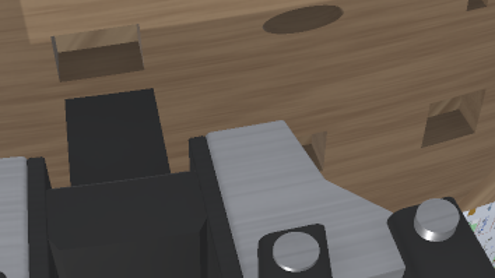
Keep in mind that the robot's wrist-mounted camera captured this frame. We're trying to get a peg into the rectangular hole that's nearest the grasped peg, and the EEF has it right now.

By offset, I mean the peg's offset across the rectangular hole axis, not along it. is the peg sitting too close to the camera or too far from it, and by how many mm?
too far from the camera, 5.3 mm
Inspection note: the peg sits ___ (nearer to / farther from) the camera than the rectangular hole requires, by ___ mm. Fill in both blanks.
Farther from, 5.3 mm
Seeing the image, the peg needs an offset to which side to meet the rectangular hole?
The left
